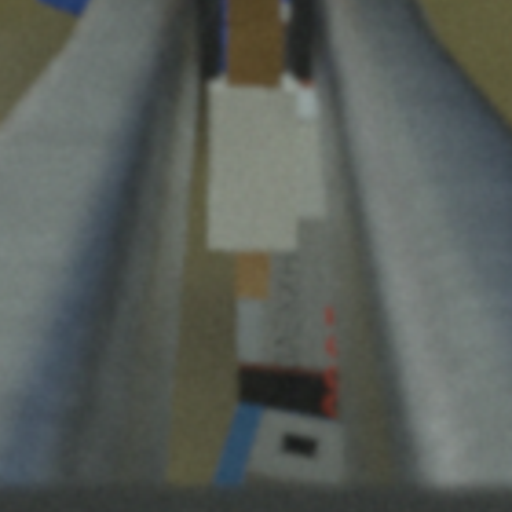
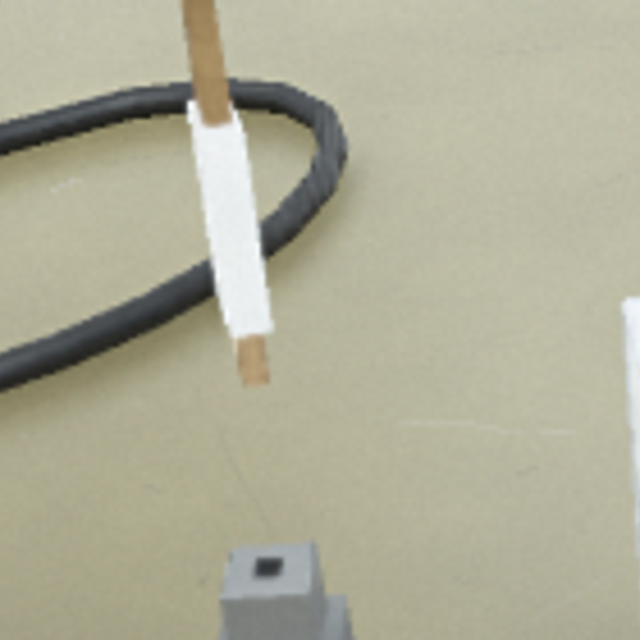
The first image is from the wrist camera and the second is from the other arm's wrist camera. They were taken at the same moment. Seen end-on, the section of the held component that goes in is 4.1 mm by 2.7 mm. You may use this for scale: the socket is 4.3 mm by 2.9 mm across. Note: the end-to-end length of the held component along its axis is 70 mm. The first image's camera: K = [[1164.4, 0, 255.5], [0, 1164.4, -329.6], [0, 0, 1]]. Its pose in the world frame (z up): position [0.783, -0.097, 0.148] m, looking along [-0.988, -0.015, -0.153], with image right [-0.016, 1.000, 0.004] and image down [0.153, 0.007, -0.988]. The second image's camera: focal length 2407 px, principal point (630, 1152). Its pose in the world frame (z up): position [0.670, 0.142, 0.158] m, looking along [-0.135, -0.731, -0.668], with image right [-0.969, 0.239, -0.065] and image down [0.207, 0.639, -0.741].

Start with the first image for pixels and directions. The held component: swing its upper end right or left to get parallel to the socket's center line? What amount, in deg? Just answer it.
0°
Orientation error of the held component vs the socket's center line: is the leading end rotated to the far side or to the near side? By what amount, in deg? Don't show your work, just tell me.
near side, 1°
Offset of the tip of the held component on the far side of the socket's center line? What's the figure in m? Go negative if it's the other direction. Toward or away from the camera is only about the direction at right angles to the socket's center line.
0.0024
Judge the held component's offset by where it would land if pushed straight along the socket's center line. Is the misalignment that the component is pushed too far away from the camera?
Yes
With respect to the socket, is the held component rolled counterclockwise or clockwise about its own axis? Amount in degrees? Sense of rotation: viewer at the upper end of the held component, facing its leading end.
Unclear from this view: probably between 0° and 28° counterclockwise. A closer look or another angle would help.
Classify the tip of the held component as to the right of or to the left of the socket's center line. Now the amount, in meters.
left, 0.0057 m
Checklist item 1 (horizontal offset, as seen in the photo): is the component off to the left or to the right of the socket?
Left
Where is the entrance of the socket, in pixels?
(299, 445)
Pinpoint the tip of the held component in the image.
(252, 291)
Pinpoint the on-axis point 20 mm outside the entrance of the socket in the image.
(300, 292)
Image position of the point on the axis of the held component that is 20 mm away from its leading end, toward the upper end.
(253, 133)
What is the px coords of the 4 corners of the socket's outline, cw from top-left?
(284, 432), (319, 439), (314, 458), (278, 451)
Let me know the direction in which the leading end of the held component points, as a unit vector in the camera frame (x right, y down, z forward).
[-0.01, 0.99, 0.13]
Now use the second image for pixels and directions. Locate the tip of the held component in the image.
(255, 378)
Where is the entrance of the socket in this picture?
(268, 567)
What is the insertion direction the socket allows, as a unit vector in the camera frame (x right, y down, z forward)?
[0.06, 0.74, 0.67]
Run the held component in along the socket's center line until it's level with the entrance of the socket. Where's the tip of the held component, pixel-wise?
(283, 539)
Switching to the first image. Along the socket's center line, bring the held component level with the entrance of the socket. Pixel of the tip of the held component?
(251, 428)
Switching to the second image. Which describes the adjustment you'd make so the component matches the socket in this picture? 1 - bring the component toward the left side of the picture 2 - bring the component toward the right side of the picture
1
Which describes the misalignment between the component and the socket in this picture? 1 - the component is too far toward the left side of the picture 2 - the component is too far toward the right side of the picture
2
